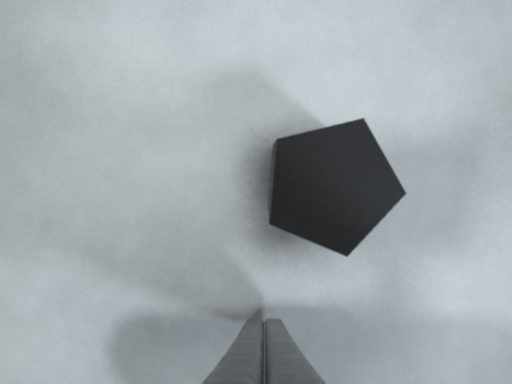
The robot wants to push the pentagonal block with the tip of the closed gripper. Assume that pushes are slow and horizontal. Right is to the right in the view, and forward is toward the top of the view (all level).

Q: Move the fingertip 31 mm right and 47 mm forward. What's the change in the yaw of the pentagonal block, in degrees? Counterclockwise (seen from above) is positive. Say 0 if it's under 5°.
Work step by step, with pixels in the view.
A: The push goes from (264, 331) to (352, 205).
In the view, it goes mostly up.
The center of mass is at (319, 181). Projected to the push's height, it's at (313, 179).
The push's line passes right of the center of mass.
Pushing up, right of the center of mass, turns it counterclockwise.
Answer: 51

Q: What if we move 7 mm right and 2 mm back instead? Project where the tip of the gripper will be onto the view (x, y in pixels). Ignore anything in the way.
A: (282, 336)

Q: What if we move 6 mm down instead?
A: (264, 322)
